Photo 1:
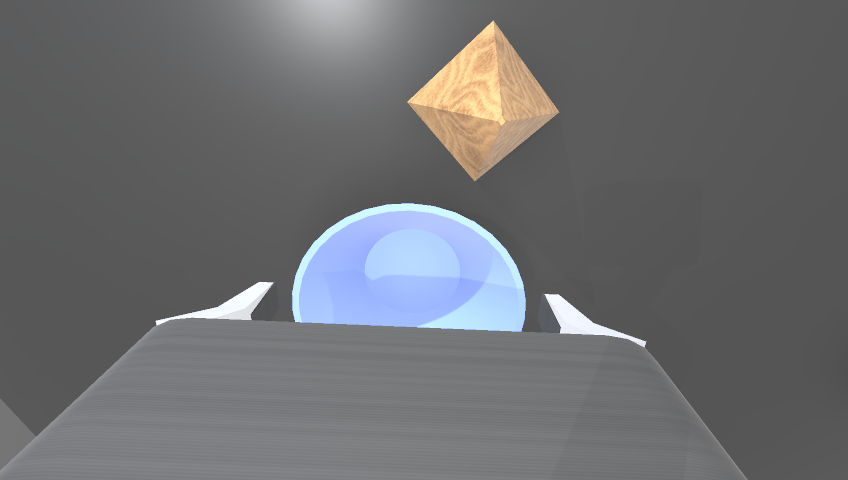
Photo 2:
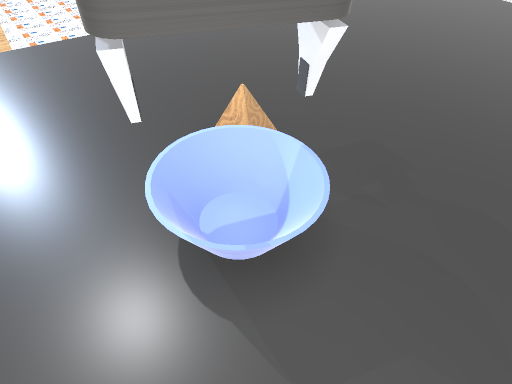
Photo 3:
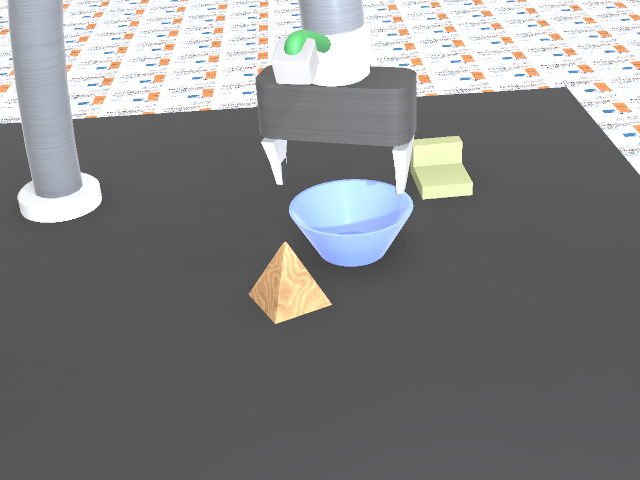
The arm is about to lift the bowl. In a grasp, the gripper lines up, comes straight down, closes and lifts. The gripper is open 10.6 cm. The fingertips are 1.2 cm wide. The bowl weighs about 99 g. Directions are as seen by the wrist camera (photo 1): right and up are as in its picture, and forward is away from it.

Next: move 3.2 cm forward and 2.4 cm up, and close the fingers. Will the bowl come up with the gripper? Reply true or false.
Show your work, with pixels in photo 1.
Open fingertips: (301, 236) and (519, 245)
Their height above the table: 4.5 cm
Way in: clear.
The fingers overlap it by 0.3 cm from their tips.
They meet a corner or a slope.
That's too steep for friction to hold.
Answer: false
